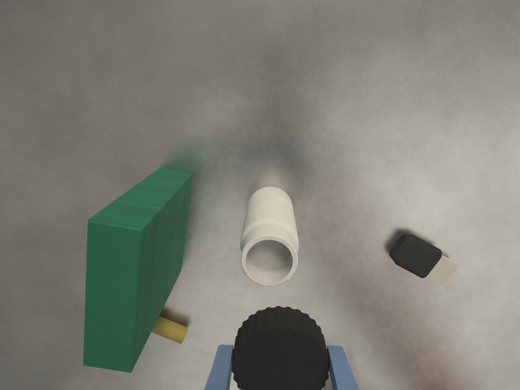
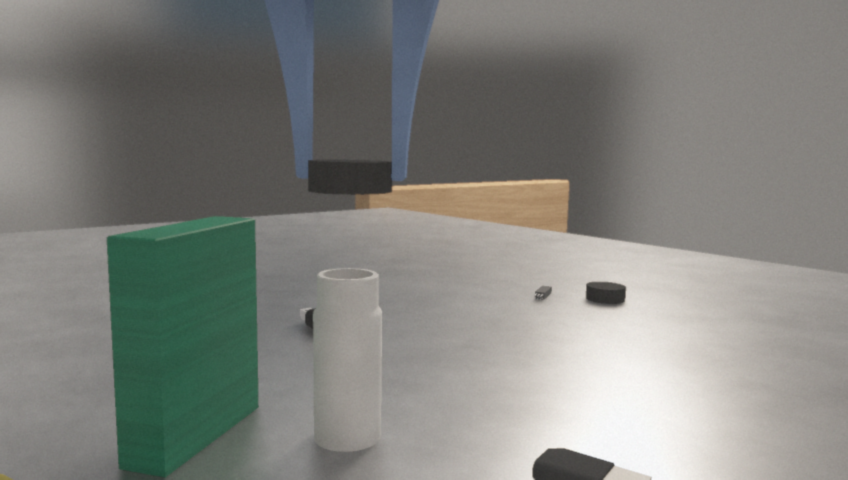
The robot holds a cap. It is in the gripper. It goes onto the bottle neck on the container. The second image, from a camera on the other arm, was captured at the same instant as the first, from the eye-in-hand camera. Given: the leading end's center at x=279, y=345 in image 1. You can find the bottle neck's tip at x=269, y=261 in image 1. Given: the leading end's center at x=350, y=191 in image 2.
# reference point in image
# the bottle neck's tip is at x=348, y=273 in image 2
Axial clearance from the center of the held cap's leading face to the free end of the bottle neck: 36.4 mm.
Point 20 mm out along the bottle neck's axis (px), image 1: x=268, y=284
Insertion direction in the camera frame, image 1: [0.02, -0.29, 0.96]
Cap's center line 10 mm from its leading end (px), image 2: x=350, y=165
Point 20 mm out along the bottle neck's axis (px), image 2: x=348, y=227
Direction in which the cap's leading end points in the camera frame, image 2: [-0.02, 0.99, 0.14]
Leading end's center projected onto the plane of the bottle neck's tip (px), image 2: x=350, y=281
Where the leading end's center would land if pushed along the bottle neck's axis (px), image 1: x=278, y=290

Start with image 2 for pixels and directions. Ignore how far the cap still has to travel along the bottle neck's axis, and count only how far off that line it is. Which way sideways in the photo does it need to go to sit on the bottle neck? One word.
left

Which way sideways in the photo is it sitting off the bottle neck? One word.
right

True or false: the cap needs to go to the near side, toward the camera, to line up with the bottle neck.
False

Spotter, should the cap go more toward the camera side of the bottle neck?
No

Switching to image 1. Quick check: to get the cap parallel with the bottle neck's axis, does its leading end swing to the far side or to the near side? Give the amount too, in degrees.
Near side, 0.2°
